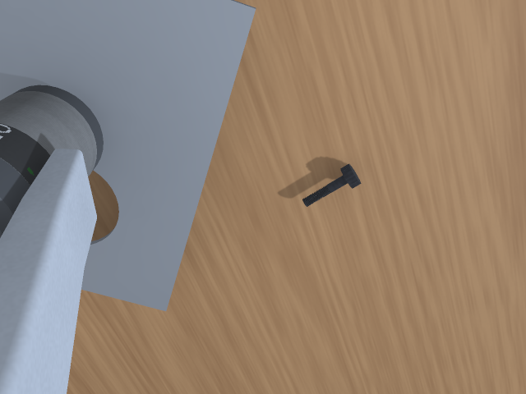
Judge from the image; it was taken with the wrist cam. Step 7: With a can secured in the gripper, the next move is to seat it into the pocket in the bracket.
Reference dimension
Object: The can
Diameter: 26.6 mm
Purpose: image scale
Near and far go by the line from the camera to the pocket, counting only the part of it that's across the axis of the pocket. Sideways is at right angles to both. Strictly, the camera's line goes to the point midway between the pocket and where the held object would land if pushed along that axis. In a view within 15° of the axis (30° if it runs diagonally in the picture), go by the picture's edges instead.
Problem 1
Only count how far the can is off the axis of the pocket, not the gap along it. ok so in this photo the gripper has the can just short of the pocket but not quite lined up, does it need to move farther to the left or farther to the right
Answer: farther to the right

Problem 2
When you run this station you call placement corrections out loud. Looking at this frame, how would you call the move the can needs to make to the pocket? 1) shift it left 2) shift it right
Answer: 2

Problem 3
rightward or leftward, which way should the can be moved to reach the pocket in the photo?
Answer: rightward

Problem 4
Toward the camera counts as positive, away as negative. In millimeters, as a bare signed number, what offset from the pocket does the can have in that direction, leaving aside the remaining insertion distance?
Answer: 16.2
